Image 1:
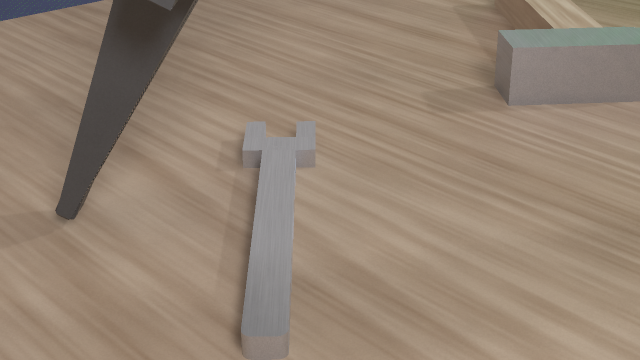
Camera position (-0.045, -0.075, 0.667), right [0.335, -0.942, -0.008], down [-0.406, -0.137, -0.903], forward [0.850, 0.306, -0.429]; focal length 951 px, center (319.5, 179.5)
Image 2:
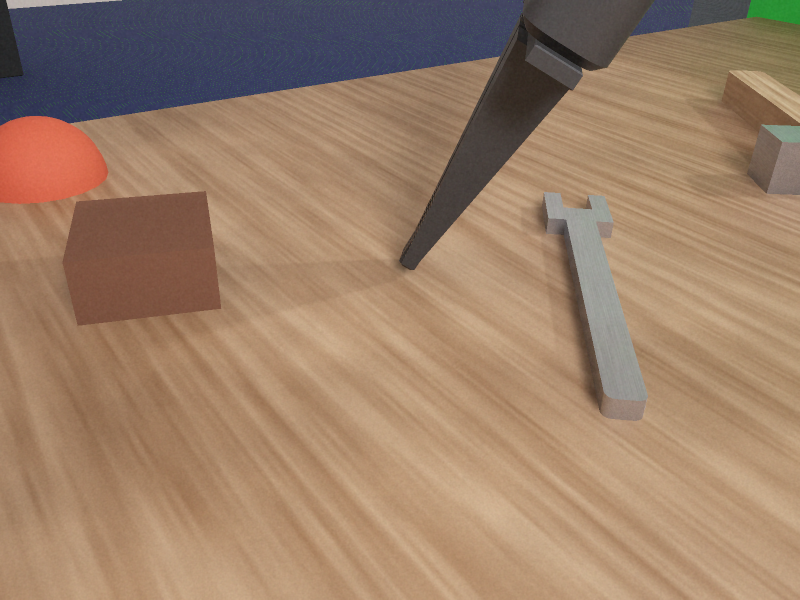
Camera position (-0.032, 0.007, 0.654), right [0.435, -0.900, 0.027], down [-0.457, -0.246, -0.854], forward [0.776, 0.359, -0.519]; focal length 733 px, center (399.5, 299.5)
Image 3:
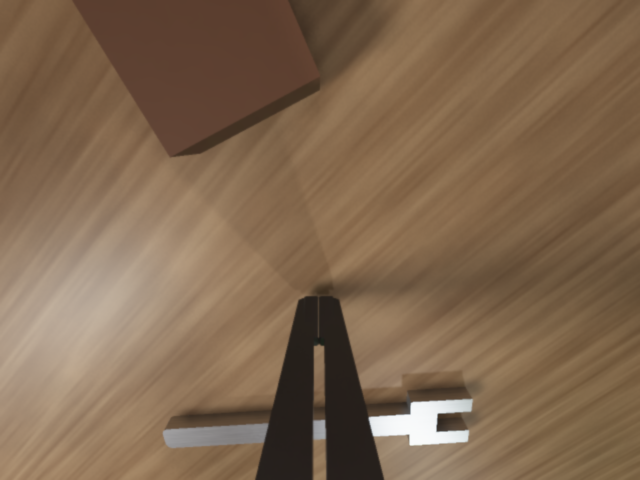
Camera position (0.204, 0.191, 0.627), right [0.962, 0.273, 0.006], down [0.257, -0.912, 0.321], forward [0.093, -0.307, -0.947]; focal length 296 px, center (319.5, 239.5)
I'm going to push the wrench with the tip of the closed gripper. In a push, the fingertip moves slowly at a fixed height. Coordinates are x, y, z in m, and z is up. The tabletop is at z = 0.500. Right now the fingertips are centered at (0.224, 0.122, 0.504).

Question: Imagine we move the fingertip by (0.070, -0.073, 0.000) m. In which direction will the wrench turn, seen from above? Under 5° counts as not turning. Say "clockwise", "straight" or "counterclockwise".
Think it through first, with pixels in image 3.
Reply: The push goes from (318, 300) to (402, 438).
In image 3, it goes mostly down.
The center of mass is at (329, 422).
The push's line passes right of the center of mass.
Pushing down, right of the center of mass, turns it clockwise.
Answer: clockwise

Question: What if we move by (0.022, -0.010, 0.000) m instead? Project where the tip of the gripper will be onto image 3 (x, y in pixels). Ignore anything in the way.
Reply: (356, 328)

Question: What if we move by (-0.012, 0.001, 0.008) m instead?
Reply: (292, 300)

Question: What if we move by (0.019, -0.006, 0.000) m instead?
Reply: (352, 319)

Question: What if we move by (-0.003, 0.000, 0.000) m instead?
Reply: (313, 298)
